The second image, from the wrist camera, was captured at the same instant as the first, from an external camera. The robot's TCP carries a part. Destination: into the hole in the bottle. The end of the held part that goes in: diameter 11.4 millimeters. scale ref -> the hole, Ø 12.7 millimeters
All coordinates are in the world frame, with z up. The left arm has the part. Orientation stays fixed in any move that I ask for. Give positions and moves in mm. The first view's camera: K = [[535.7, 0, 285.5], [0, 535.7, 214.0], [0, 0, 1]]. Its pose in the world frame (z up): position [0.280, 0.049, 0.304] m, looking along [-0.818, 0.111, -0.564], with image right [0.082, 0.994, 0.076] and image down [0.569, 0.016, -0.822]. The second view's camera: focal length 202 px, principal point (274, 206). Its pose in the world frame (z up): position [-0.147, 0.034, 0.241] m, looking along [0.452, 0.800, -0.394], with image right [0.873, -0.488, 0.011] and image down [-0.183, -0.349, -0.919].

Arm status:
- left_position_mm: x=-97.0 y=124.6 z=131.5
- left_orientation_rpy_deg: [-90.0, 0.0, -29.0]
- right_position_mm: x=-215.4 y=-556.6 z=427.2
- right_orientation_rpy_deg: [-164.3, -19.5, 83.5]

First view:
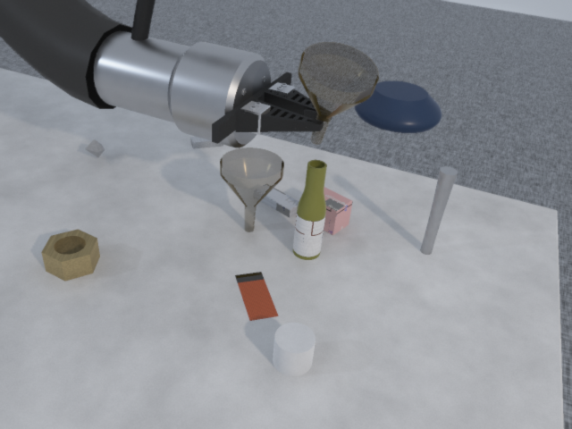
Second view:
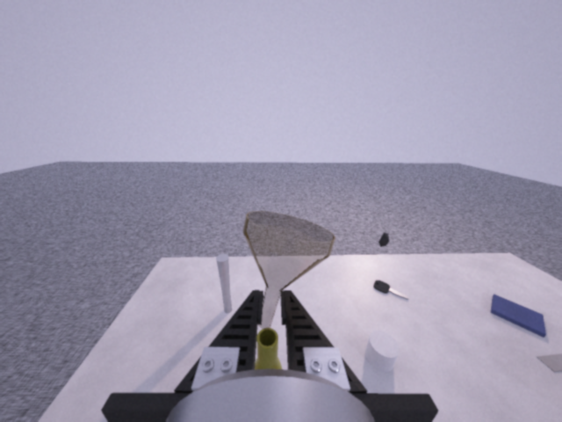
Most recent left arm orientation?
[-90.0, 0.0, -29.0]
